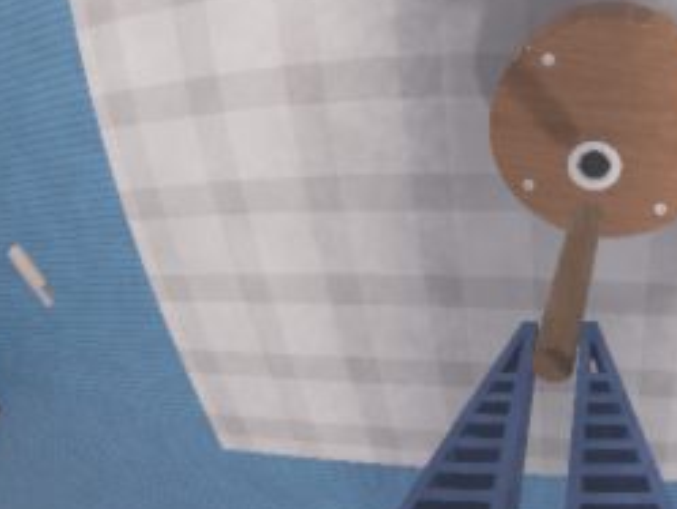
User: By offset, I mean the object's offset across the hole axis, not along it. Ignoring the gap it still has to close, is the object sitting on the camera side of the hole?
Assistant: No

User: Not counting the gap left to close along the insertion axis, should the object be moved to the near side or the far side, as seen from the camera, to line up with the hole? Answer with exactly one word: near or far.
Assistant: near

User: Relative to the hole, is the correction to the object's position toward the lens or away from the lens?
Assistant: Toward the lens

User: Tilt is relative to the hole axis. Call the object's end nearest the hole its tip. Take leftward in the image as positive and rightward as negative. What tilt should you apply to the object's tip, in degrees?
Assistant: 3°

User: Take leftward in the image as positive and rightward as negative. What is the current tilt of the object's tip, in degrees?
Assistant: -3°

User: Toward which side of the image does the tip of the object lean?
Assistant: Right
